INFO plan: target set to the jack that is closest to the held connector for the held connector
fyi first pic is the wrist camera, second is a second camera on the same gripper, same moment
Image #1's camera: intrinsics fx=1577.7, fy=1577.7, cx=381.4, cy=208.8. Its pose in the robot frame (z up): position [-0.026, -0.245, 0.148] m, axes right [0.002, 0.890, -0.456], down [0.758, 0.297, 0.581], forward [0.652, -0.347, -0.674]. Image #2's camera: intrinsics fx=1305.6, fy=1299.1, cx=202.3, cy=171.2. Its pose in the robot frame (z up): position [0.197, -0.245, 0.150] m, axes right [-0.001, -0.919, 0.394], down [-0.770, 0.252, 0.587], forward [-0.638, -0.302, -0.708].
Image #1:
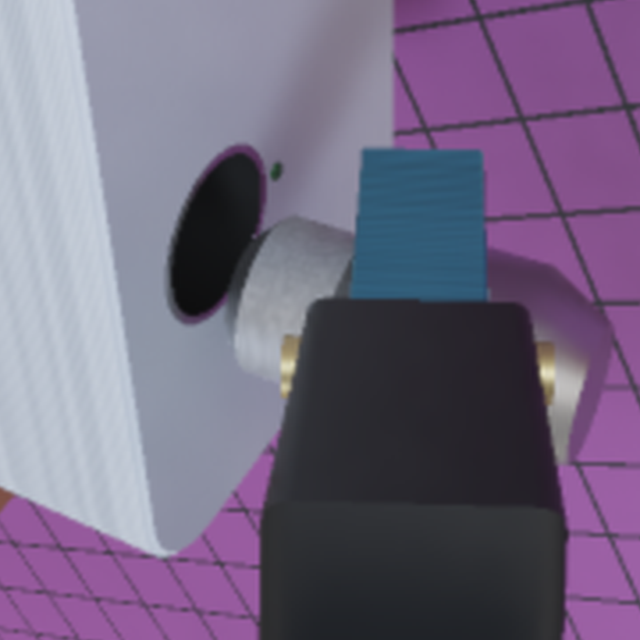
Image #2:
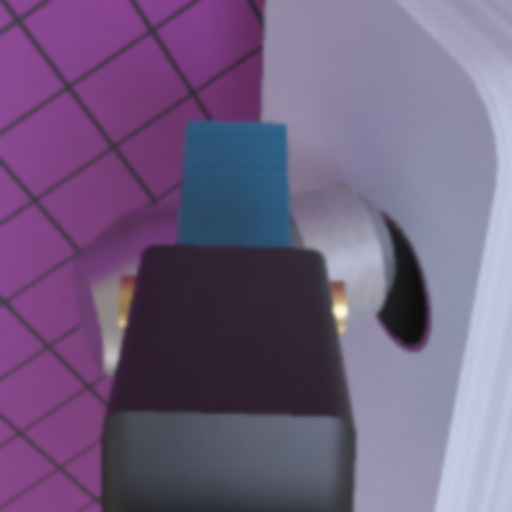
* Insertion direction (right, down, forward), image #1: [-0.89, -0.30, 0.35]
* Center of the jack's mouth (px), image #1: (218, 234)
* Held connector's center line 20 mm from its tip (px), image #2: (222, 281)
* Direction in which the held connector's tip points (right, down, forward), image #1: [-0.92, -0.27, 0.30]
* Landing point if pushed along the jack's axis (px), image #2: (393, 238)

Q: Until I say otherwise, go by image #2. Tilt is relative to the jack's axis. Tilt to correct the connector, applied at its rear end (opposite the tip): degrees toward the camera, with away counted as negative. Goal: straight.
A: 2°

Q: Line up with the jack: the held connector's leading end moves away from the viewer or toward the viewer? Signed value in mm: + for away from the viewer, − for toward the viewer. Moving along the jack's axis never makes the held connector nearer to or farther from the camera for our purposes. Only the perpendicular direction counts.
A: 4.5

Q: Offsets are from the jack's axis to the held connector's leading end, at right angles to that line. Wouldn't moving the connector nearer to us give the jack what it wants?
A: No
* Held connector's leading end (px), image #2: (372, 244)
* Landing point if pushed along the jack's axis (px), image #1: (226, 278)
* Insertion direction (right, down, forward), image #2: [0.92, -0.25, 0.30]
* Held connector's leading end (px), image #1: (251, 287)

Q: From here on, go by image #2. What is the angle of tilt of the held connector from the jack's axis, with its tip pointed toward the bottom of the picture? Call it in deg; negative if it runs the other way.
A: 3
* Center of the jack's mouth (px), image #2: (392, 280)
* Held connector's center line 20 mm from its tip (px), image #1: (430, 343)
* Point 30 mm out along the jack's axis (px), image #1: (489, 330)

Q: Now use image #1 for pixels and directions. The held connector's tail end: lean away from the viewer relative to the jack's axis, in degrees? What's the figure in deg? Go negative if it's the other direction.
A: 3

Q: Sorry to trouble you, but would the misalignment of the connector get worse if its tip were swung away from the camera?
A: No

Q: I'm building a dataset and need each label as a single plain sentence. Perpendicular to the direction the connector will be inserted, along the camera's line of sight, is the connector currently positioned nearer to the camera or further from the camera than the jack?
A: It is positioned further from the camera.

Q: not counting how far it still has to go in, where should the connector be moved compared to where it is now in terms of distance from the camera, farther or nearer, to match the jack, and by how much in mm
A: nearer, 5.6 mm
